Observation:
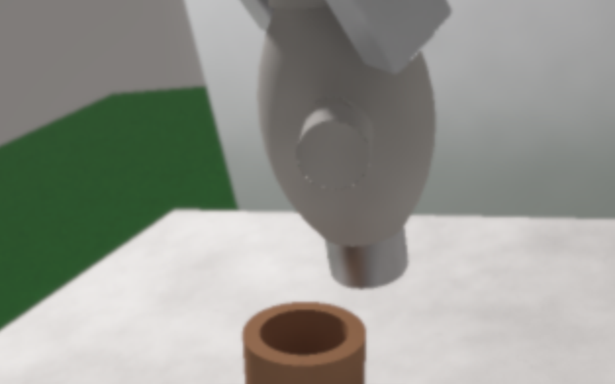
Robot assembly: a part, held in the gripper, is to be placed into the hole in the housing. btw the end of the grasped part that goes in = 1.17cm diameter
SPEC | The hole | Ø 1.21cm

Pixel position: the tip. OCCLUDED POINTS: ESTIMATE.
(369, 269)
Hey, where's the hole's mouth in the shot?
(304, 331)
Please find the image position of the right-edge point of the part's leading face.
(407, 264)
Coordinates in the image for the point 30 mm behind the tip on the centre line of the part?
(339, 67)
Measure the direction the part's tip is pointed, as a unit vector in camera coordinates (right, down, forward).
[0.17, 0.82, 0.54]
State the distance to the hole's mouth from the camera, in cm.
10.5 cm
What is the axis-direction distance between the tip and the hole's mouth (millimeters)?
2.7 mm
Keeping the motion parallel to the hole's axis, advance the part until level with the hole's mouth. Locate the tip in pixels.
(369, 285)
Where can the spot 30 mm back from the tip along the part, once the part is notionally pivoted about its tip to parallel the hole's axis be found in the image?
(376, 59)
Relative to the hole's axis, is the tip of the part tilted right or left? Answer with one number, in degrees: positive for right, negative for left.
9
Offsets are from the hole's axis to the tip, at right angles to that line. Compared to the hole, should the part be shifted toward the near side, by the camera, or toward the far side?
Toward the near side, 13.6 mm.
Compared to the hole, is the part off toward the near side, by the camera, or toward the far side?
Toward the far side, 13.6 mm.
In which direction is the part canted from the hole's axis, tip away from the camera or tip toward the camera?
Away
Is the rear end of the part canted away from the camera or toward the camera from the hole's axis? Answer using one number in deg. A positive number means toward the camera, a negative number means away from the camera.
4
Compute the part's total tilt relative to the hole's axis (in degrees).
10 deg
